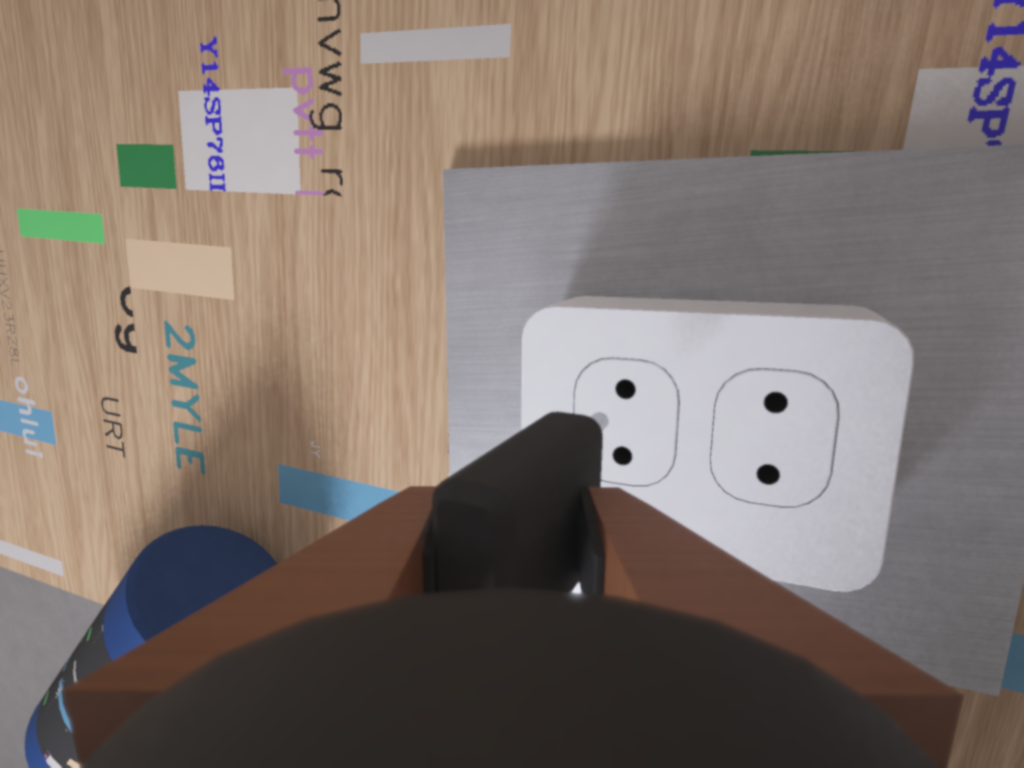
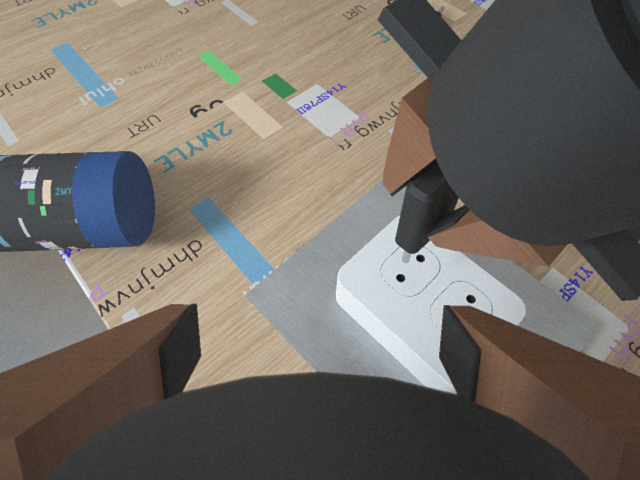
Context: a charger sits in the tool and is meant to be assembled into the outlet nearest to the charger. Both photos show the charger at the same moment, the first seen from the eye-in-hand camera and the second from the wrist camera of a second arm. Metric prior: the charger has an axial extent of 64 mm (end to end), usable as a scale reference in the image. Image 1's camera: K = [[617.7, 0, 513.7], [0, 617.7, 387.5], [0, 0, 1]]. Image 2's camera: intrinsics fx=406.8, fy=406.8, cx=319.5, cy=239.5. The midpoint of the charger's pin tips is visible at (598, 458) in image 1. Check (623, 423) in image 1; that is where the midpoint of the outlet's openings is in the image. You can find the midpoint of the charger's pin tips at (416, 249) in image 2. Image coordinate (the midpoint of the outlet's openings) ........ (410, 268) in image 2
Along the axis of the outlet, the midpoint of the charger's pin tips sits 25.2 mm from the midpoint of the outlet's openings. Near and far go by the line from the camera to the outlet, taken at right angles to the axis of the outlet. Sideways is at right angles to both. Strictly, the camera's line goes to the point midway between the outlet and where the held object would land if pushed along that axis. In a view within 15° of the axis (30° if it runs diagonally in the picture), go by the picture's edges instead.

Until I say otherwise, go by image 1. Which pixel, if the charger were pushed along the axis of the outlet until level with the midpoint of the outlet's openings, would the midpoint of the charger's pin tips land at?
(620, 429)
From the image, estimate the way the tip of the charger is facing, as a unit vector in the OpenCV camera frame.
[0.42, -0.21, 0.88]
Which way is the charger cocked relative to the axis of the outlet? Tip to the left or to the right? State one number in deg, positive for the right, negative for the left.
4
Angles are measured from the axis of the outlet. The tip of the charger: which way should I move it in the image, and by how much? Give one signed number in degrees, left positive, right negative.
4°
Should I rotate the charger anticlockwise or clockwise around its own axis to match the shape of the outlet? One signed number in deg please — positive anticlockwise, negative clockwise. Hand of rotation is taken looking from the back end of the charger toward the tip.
0
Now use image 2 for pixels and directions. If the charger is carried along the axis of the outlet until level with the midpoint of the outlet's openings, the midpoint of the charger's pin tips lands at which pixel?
(407, 269)
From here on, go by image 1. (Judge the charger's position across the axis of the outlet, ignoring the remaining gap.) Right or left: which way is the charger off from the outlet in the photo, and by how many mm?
Left, 1 mm
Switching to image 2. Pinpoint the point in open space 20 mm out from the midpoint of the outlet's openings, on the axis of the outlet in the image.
(417, 252)
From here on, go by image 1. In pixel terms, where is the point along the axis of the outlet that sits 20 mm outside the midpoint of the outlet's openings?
(607, 444)
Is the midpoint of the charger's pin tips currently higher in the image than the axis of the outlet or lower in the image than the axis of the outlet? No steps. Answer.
lower
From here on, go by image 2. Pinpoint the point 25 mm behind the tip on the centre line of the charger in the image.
(424, 224)
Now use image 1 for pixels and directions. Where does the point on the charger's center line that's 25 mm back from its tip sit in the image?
(561, 496)
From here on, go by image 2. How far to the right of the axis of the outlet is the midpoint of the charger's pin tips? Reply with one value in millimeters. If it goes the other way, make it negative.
-1
